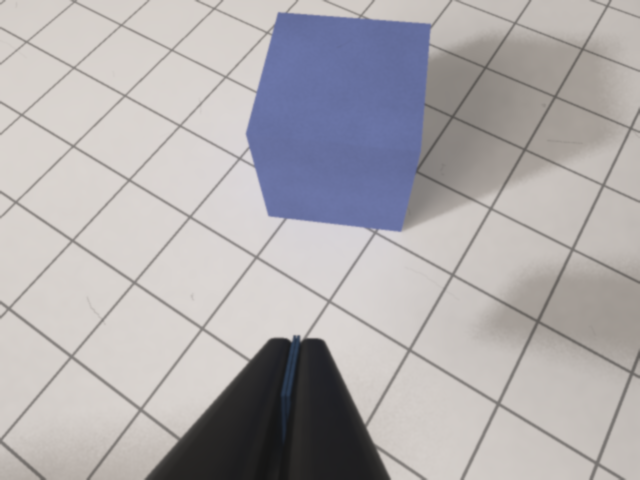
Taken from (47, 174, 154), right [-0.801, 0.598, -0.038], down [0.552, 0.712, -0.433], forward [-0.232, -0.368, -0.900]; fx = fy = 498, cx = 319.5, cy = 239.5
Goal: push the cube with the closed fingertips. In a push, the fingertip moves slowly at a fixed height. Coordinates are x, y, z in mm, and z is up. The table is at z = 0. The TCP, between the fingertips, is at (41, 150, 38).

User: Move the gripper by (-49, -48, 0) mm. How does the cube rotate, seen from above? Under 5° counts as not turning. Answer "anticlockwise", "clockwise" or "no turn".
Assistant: no turn

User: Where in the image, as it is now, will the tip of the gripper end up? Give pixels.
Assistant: (338, 130)

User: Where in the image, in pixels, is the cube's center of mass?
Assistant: (342, 128)

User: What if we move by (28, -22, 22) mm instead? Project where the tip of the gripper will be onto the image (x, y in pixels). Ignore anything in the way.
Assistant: (103, 342)

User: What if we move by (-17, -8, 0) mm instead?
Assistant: (333, 297)

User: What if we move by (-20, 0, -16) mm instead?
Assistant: (362, 333)

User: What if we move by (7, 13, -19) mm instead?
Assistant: (310, 443)

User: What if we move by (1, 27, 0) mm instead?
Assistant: (368, 476)
